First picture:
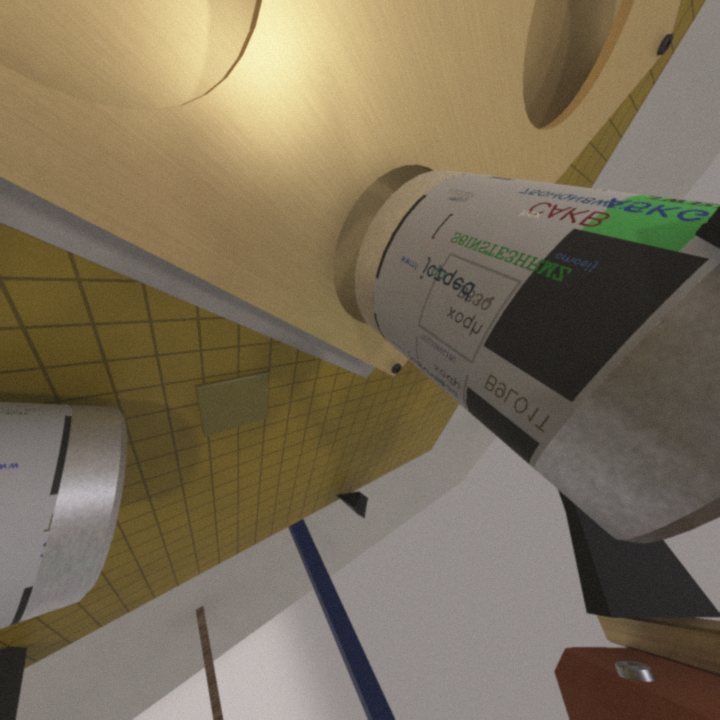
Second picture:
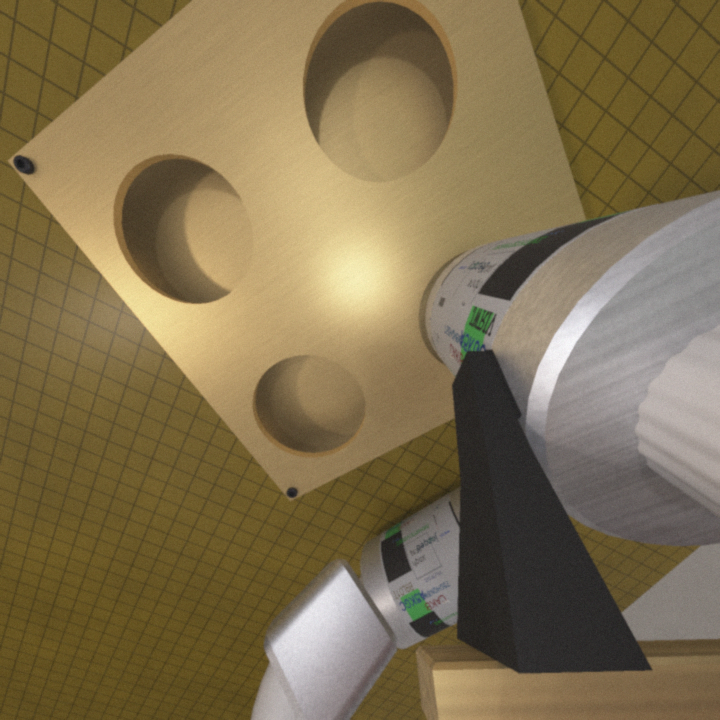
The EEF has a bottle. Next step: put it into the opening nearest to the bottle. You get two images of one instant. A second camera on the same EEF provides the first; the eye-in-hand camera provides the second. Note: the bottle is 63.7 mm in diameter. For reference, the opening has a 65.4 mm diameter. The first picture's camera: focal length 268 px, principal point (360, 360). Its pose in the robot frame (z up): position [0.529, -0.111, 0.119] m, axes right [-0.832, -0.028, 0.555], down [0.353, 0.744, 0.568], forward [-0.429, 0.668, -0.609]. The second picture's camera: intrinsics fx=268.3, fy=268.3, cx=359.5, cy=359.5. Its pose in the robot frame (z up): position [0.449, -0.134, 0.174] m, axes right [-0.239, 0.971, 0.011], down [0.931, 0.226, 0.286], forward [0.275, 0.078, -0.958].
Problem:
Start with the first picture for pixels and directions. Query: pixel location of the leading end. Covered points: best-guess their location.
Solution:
(419, 264)
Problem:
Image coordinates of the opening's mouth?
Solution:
(399, 257)
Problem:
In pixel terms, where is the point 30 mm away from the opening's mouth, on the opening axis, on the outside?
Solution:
(452, 285)
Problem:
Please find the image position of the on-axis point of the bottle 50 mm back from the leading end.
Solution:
(534, 320)
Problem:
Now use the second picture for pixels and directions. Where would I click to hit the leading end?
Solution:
(491, 313)
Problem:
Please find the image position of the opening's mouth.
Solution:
(480, 313)
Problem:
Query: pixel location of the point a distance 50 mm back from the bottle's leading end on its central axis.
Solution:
(560, 338)
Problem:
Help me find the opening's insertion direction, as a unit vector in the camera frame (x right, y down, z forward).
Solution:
[-0.01, -0.29, 0.96]
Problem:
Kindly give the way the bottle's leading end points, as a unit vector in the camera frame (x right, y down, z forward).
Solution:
[0.04, -0.32, 0.95]
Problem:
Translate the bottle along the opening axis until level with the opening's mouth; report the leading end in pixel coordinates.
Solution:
(481, 310)
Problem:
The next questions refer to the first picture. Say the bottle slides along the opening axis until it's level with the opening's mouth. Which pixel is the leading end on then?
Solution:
(402, 256)
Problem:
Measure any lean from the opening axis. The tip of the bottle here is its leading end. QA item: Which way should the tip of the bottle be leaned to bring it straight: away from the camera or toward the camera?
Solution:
The tip should be leaned 3° toward the camera.
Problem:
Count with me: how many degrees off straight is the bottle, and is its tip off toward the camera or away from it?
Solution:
3 degrees, away from the camera.
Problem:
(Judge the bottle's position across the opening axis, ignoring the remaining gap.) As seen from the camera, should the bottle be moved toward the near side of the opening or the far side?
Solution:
near
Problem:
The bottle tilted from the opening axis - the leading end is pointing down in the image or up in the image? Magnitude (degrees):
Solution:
Down, 1 degree
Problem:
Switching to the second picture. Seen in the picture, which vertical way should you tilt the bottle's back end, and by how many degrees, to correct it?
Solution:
Up, 3°
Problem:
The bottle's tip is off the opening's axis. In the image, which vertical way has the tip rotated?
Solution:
Up
